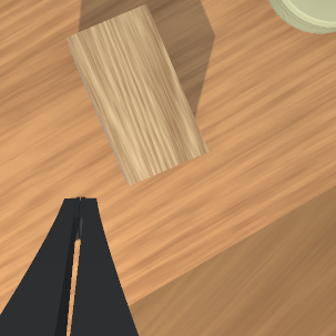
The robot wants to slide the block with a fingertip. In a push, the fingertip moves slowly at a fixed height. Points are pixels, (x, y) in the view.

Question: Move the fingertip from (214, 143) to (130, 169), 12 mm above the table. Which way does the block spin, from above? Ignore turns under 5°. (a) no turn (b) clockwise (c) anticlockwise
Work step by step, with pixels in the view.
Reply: In the view, it goes mostly left.
The center of mass is at (134, 102). Projected to the push's height, it's at (132, 106).
The push's line passes below the center of mass.
Pushing left, below the center of mass, turns it clockwise.
Answer: b
